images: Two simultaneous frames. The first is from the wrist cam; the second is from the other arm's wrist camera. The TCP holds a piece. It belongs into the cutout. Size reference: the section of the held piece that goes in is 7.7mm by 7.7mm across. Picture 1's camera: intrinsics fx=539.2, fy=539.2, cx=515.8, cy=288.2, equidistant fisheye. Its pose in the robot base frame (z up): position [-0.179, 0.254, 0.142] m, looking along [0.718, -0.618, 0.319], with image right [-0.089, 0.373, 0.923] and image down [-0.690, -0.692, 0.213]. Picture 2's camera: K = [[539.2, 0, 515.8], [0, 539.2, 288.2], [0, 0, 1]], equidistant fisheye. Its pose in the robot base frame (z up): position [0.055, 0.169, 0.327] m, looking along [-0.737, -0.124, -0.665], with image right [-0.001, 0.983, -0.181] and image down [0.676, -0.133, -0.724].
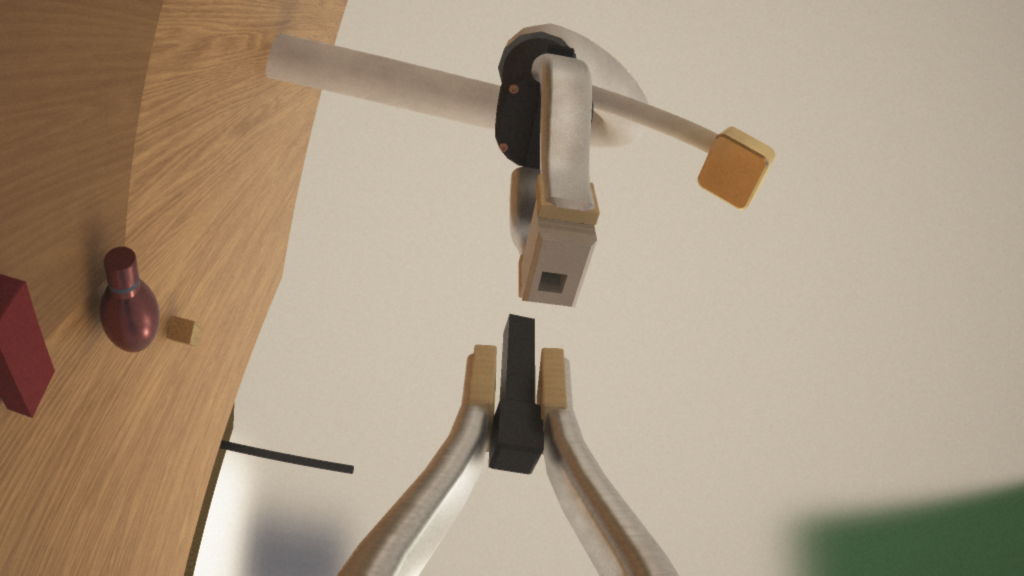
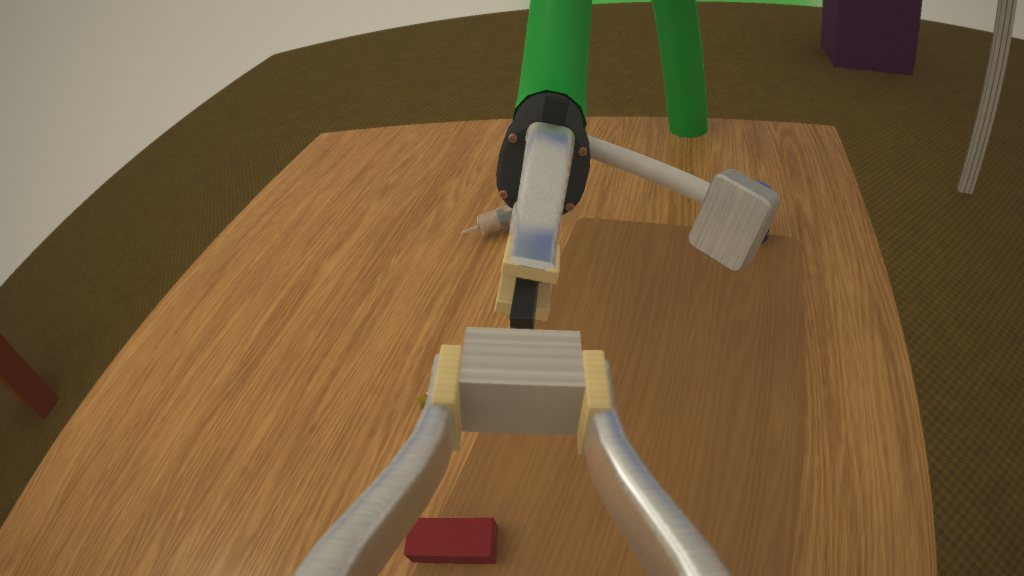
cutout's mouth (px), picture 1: (552, 282)
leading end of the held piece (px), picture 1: (518, 324)
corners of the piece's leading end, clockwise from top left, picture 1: (509, 312), (534, 318), (528, 336), (503, 331)
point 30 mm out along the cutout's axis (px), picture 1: (556, 348)
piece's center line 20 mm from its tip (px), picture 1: (517, 373)
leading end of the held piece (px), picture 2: (521, 326)
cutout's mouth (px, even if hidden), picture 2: (508, 353)
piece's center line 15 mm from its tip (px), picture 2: (525, 300)
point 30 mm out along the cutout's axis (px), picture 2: (511, 289)
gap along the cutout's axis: 25.9 mm
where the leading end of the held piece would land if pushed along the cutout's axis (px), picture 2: (520, 382)
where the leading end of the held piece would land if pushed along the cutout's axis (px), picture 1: (518, 269)
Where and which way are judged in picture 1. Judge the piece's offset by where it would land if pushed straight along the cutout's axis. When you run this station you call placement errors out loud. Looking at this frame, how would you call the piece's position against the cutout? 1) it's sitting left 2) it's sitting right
1
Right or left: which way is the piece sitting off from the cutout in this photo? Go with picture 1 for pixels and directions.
left
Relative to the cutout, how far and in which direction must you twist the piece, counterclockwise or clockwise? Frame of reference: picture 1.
Twist it 5° counterclockwise.
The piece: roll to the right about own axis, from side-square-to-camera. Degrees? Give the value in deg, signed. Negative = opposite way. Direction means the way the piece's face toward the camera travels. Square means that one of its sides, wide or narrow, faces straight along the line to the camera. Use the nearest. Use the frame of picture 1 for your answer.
13
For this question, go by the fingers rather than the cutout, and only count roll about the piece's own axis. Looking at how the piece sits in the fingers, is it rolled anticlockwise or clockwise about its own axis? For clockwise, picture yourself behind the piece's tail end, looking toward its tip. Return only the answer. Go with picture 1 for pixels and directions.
clockwise
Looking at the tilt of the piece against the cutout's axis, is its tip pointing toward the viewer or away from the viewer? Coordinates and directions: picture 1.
away
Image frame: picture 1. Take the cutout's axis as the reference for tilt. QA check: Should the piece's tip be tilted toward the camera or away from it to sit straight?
The tip should be tilted 5° toward the camera.
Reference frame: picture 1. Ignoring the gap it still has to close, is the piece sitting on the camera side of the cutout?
Yes
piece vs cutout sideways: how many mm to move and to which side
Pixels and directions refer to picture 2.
3.7 mm, left
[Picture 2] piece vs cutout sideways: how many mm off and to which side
3.7 mm, right
